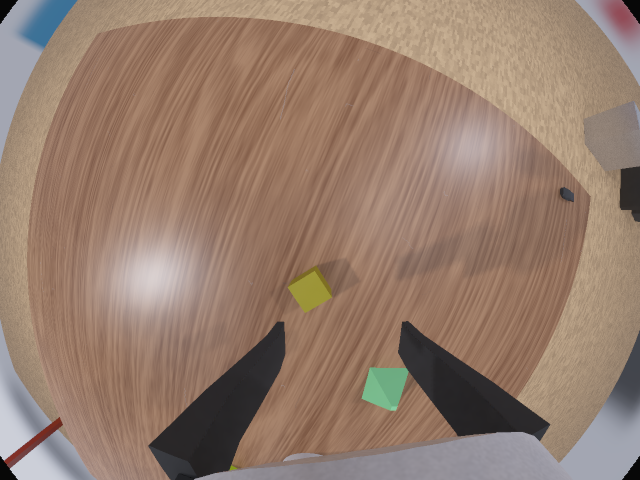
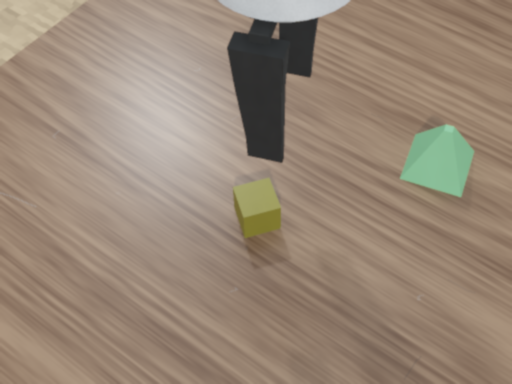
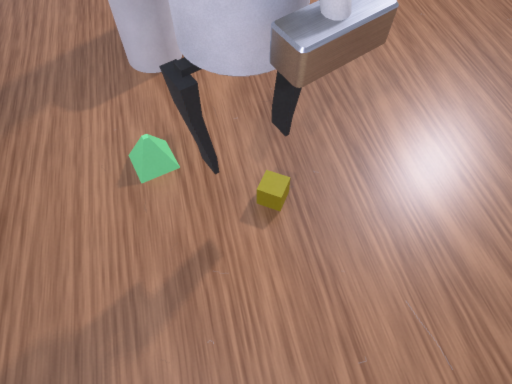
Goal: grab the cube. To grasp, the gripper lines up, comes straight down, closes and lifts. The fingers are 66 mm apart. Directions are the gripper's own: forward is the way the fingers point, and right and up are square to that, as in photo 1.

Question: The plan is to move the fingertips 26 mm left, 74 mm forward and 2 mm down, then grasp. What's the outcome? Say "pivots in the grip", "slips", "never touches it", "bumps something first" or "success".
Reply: success
